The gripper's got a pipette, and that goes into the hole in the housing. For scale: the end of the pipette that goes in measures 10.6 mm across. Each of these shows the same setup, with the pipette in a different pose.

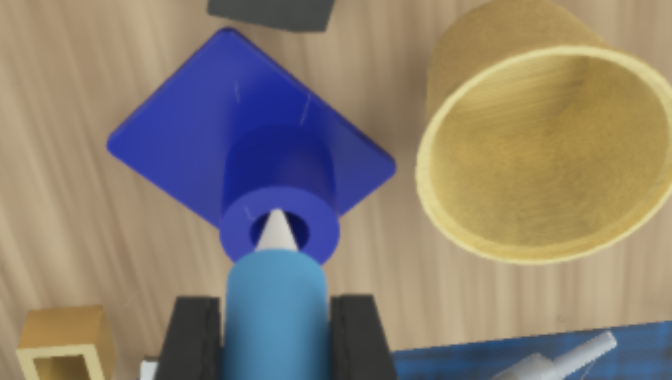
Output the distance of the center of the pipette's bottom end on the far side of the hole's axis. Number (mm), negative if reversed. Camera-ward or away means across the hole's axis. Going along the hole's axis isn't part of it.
-9
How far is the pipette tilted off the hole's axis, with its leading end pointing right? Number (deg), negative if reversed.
0.4
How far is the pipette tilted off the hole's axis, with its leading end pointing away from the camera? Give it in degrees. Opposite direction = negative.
-3.0
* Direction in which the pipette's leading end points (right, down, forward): [0.00, -0.56, 0.83]

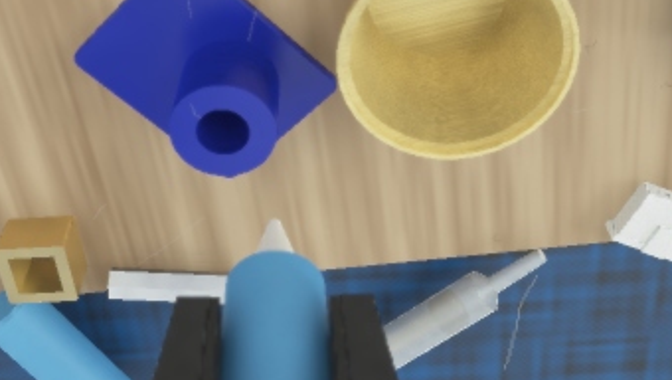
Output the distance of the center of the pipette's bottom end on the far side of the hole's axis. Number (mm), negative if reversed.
-2
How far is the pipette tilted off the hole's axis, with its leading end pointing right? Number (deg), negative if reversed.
-2.0
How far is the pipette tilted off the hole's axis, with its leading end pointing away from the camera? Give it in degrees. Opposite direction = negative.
0.5
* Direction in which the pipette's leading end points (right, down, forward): [-0.01, -0.49, 0.87]

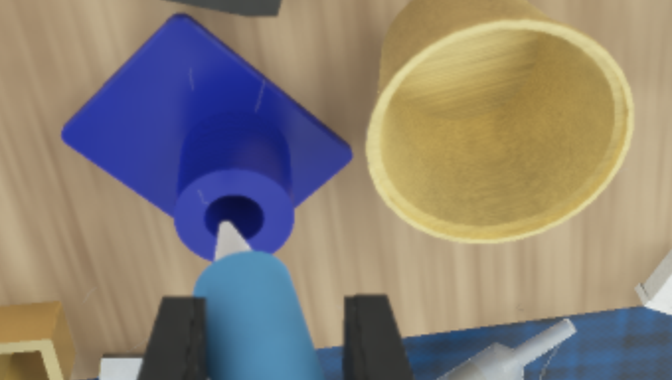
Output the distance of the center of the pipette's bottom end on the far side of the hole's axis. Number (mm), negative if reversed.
-4
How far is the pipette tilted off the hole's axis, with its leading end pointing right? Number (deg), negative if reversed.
-10.8
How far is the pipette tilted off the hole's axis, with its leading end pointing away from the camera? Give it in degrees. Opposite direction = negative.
0.6
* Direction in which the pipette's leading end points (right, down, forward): [-0.22, -0.47, 0.85]

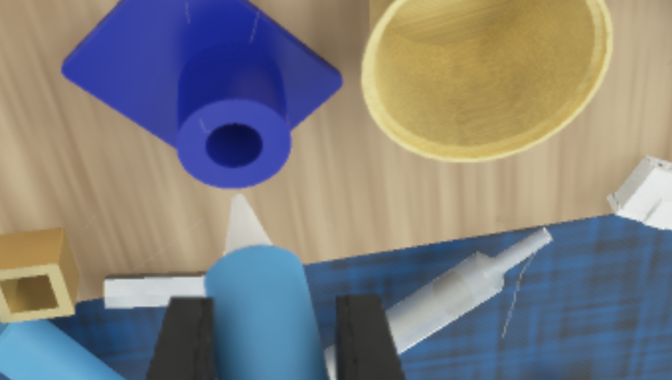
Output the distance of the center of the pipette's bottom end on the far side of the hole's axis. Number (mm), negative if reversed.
-5
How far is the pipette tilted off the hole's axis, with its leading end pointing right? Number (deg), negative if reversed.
-6.0
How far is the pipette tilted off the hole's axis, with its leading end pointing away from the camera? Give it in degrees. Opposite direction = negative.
-8.0
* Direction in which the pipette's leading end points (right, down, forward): [-0.19, -0.66, 0.73]

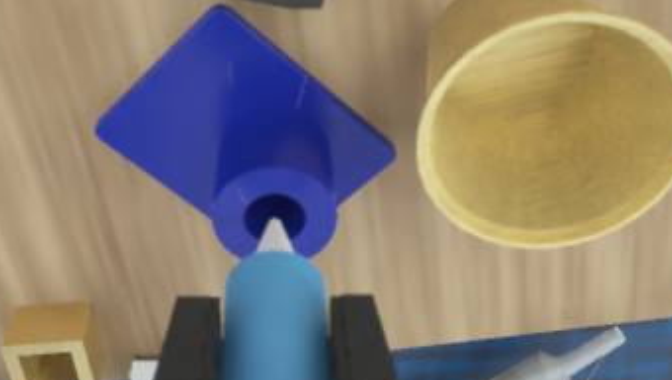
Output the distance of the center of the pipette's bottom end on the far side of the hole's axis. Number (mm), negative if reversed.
0
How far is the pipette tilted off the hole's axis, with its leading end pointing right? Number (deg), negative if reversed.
0.0
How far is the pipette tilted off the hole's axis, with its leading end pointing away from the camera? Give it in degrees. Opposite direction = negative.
0.0
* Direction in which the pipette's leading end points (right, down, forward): [-0.01, -0.49, 0.87]

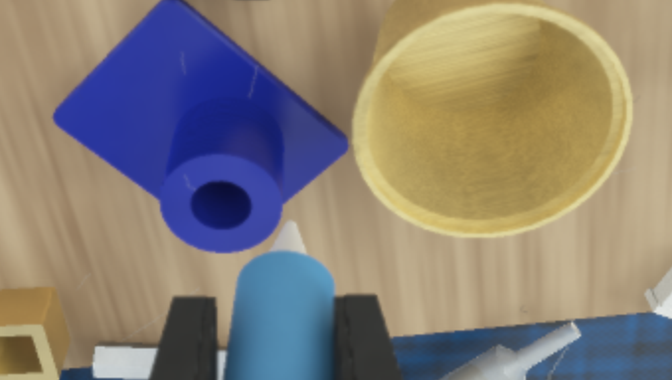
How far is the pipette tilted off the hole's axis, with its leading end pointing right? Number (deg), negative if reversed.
2.3
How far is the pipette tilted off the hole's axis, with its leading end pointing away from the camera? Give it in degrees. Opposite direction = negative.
0.3
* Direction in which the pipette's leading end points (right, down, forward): [0.06, -0.48, 0.88]

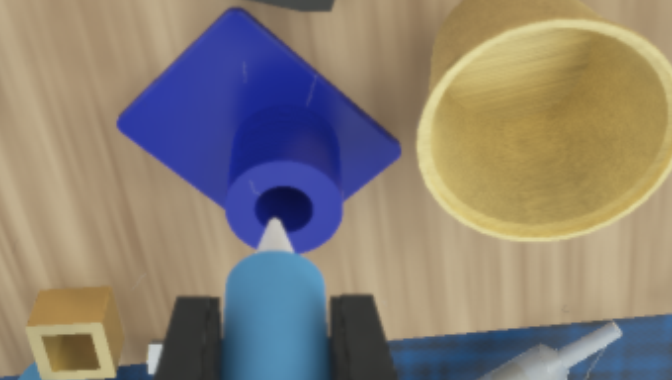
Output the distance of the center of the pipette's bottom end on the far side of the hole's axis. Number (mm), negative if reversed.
-5
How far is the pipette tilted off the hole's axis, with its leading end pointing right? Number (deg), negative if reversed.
-1.7
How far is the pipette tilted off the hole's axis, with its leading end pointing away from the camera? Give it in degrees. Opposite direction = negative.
0.0
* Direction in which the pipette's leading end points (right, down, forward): [-0.01, -0.49, 0.87]

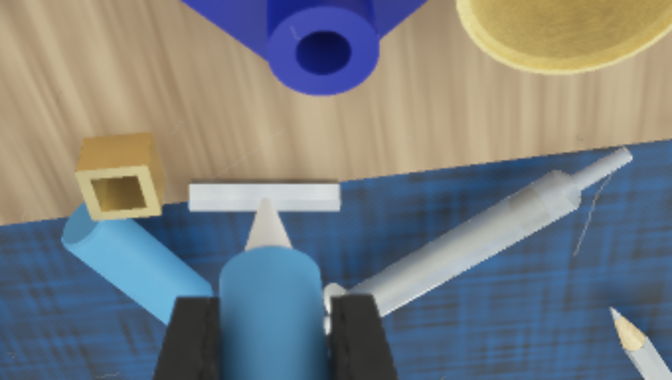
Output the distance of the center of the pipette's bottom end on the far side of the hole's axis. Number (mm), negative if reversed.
7
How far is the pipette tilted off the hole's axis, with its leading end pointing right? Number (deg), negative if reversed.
-2.1
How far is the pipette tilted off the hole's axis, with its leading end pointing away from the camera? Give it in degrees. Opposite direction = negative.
-1.0
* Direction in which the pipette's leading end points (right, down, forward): [-0.05, -0.64, 0.77]
